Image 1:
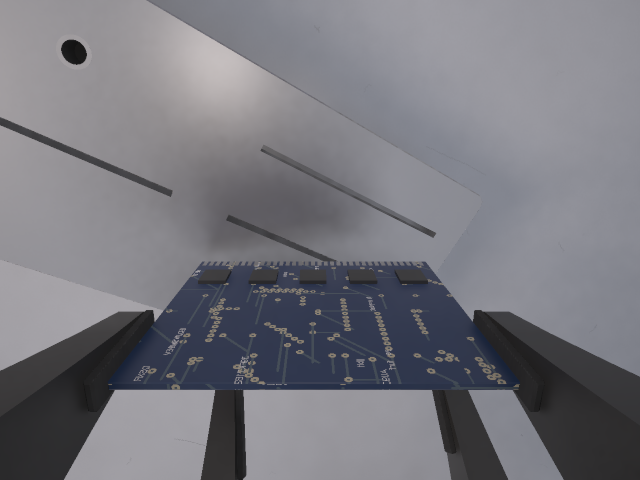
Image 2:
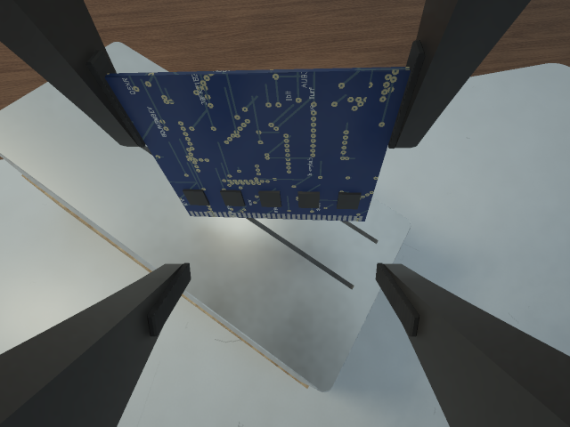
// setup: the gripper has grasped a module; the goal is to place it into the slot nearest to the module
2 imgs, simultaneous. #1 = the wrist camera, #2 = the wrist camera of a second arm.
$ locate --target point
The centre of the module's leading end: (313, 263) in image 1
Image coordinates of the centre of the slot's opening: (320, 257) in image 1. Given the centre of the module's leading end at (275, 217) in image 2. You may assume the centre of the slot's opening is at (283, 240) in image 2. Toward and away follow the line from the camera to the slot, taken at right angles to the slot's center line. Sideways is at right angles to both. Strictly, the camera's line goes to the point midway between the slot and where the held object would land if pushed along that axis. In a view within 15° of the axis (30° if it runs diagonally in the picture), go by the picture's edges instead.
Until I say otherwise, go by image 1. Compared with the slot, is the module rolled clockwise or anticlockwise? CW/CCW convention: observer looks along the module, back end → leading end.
anticlockwise
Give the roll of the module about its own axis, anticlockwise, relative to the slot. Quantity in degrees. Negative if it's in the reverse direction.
+29
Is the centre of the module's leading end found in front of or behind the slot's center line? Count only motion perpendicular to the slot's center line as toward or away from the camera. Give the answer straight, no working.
in front
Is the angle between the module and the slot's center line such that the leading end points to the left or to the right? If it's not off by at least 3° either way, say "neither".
right
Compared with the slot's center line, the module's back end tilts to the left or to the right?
left
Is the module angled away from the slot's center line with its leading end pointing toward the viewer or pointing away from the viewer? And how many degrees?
away, 12°
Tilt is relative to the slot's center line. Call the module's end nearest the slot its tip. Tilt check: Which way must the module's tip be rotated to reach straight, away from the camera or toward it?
The tip must be rotated 12° toward the camera.
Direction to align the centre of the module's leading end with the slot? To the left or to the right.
right
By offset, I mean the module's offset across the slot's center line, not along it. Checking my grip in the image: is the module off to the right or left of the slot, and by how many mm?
Left, 3.1 mm
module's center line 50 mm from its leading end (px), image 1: (313, 347)
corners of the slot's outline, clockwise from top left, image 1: (231, 215), (398, 287), (395, 291), (228, 221)
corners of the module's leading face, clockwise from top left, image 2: (194, 213), (360, 218), (361, 221), (193, 216)
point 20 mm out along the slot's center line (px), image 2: (290, 223)
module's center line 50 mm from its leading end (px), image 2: (257, 116)
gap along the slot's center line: 13.4 mm
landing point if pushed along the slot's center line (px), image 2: (272, 229)
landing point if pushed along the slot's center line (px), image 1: (305, 246)
